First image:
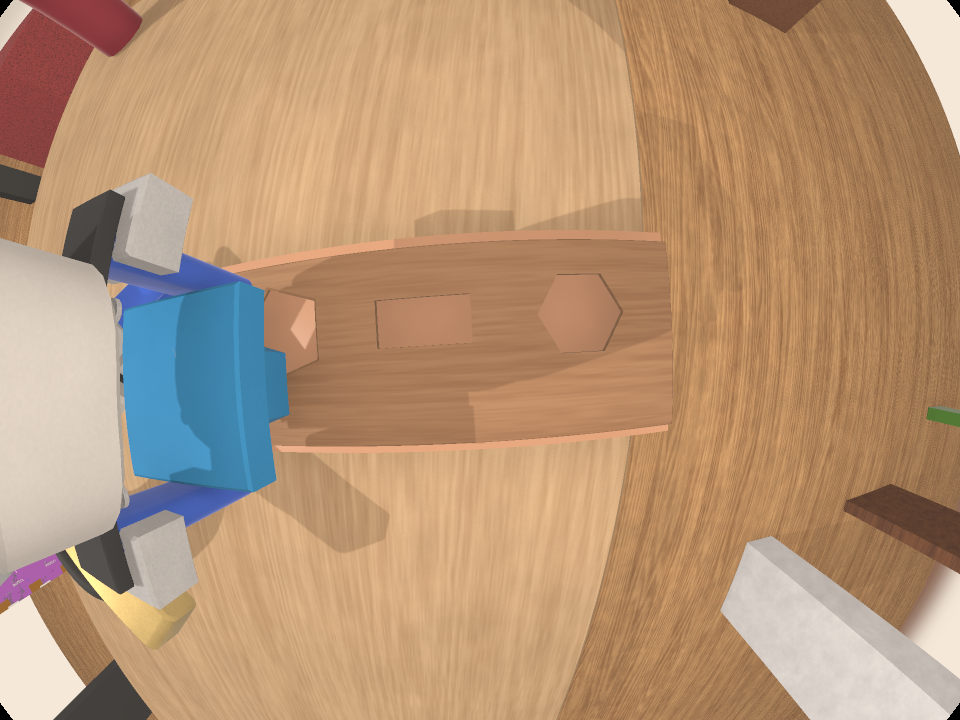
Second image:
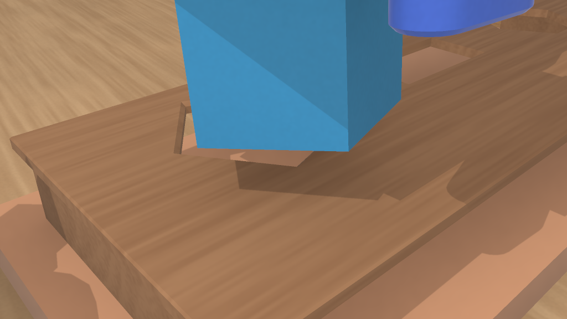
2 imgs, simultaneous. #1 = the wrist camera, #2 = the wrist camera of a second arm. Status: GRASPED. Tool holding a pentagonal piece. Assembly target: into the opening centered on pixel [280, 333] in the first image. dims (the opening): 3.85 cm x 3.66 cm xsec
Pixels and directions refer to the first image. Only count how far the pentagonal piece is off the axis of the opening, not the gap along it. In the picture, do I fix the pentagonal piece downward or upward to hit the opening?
Fix it upward in the picture.

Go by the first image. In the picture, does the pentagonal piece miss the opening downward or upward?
It misses downward in the picture.

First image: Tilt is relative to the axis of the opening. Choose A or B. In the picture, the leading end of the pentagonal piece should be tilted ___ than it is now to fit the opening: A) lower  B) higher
B

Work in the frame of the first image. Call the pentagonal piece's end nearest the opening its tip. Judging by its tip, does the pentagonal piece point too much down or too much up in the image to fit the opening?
down

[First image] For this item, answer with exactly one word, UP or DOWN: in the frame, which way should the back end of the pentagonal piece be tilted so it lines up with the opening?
DOWN

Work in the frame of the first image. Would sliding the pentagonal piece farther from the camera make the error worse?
Yes
